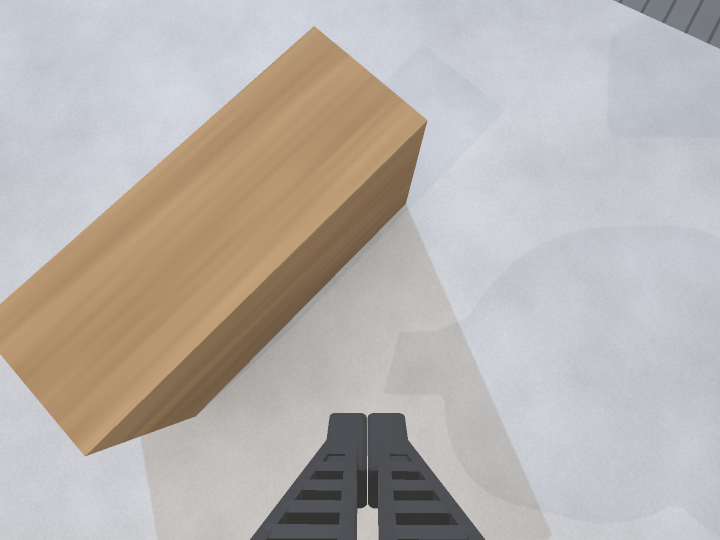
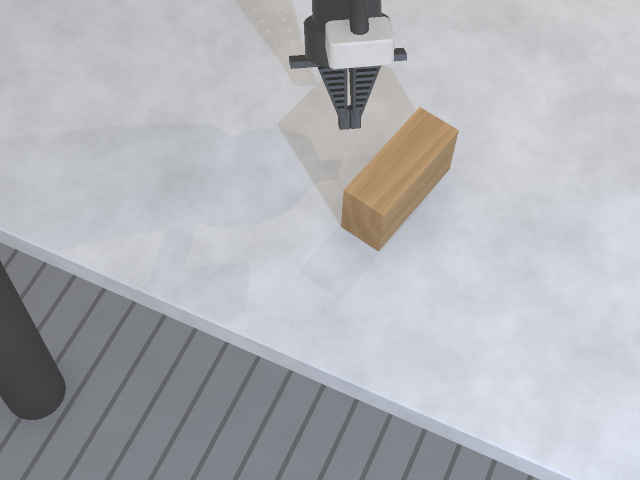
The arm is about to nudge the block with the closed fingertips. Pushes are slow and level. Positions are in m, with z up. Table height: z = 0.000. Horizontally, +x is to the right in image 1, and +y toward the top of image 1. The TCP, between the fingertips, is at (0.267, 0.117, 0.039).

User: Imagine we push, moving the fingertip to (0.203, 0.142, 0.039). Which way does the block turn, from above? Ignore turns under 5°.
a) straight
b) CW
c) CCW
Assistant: b

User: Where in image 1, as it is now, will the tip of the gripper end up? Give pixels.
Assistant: (122, 328)

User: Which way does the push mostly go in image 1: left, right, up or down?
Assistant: left

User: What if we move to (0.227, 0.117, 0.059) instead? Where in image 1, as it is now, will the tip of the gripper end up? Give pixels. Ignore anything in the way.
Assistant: (168, 447)

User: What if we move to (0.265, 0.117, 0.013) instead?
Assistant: (359, 415)
